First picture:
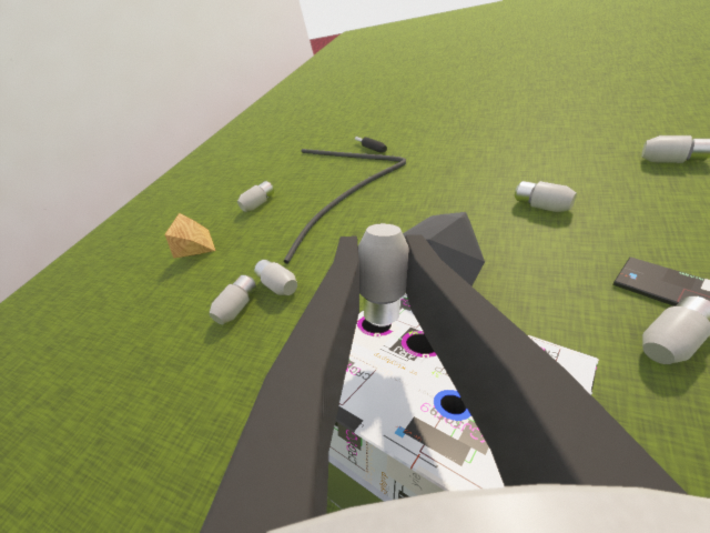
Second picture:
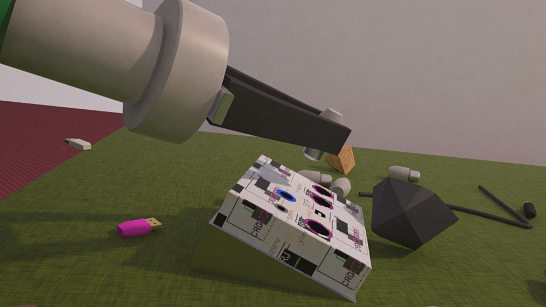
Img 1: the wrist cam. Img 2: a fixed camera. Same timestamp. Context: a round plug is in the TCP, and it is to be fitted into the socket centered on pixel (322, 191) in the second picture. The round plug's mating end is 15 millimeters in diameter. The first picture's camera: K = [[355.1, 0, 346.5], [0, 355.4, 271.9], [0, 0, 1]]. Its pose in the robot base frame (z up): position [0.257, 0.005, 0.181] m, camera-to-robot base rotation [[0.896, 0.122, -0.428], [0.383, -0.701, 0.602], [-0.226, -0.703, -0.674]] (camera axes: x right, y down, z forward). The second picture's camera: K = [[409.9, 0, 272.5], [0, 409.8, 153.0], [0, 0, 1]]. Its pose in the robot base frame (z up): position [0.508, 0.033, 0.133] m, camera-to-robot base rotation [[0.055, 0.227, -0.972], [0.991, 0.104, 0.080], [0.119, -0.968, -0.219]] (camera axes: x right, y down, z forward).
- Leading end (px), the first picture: (381, 318)
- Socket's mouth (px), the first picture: (376, 324)
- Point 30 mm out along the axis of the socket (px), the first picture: (377, 273)
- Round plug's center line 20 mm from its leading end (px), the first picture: (382, 275)
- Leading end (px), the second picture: (310, 157)
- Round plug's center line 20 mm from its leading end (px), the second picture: (323, 134)
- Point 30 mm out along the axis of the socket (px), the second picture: (341, 159)
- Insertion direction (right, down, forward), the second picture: [-0.45, 0.86, 0.25]
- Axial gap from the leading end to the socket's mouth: 23.7 mm
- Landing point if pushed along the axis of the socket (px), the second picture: (296, 183)
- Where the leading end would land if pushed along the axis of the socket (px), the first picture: (379, 362)
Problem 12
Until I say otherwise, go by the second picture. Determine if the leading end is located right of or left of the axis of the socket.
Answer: Left
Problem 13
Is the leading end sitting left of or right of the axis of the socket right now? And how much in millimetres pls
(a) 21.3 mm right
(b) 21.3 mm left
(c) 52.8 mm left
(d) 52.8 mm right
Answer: b
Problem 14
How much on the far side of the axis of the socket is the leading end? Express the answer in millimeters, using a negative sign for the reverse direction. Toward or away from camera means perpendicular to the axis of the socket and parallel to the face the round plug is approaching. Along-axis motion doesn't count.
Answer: -18.3
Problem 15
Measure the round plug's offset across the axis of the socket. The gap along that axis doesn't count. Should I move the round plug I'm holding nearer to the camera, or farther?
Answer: I should move it farther.
